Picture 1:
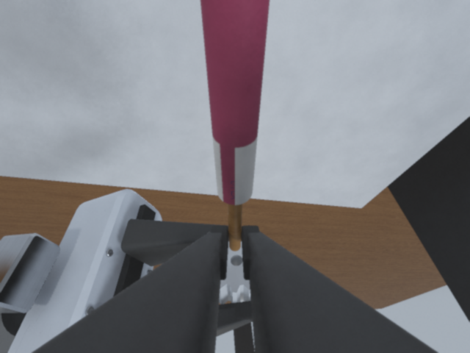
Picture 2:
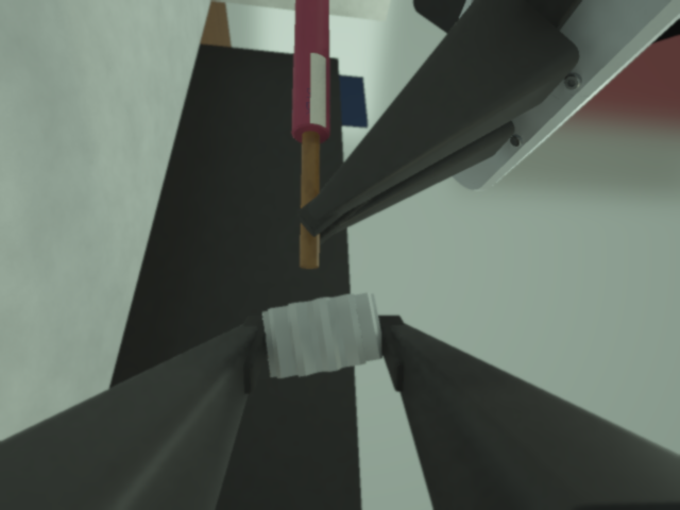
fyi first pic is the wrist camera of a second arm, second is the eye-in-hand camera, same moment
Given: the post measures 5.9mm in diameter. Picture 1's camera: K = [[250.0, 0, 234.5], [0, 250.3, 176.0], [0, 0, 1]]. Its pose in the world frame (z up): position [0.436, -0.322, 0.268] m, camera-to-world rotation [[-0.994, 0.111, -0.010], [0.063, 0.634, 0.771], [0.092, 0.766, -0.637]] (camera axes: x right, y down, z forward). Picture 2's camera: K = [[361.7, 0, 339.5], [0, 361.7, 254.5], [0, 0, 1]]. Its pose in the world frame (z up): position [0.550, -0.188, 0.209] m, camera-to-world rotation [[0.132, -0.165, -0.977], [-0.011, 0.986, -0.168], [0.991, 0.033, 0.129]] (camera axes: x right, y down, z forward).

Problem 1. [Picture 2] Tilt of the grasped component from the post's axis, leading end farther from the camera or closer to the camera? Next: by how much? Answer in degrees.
Closer, 1.1°

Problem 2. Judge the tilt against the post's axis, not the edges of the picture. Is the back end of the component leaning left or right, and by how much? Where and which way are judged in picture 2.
Right, 9.5°

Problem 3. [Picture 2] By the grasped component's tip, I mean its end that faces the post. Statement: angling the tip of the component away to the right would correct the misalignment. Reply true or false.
true
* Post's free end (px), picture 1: (235, 245)
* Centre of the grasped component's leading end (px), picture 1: (236, 260)
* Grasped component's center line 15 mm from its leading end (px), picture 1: (237, 274)
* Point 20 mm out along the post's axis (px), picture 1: (235, 261)
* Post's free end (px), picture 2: (309, 266)
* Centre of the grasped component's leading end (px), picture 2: (318, 303)
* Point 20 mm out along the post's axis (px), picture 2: (308, 332)
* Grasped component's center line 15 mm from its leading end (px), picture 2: (326, 353)
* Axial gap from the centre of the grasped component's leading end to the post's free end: 11.3 mm
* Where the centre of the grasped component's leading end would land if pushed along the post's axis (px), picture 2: (319, 267)
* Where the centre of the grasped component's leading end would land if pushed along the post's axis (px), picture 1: (236, 251)

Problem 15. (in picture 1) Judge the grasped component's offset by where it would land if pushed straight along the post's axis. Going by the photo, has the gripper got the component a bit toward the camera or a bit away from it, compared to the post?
A bit toward the camera, 3.0 mm.
